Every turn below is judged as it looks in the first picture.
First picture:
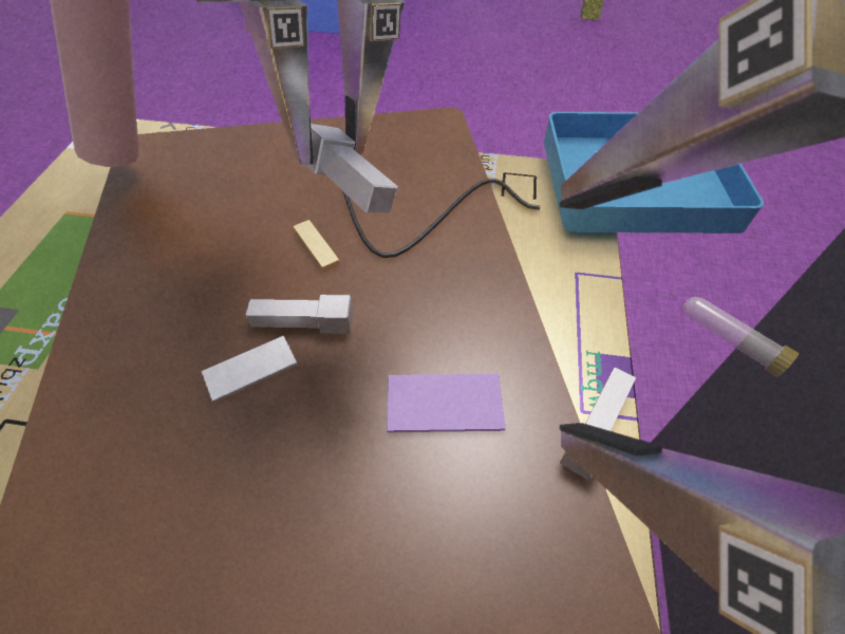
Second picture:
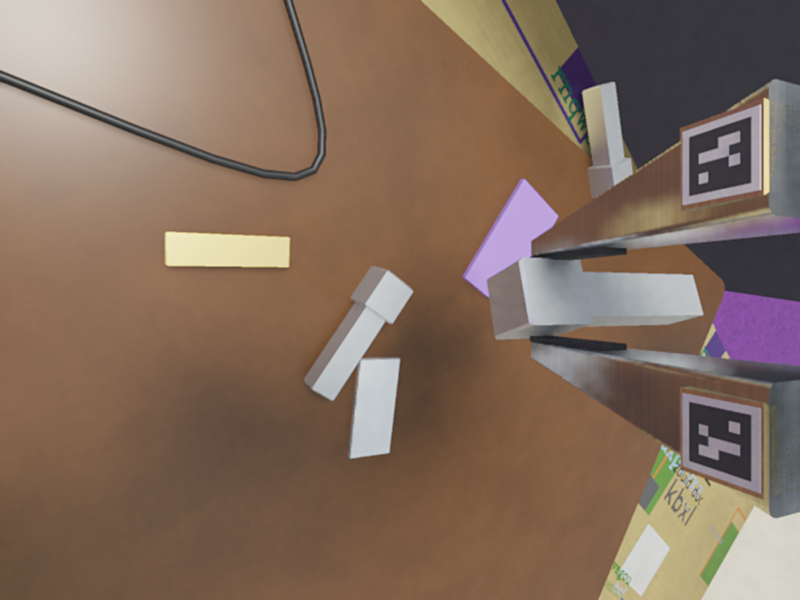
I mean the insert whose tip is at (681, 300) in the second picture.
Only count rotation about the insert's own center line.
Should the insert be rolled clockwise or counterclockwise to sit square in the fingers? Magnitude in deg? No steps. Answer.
16° counterclockwise
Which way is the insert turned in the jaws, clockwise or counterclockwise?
clockwise
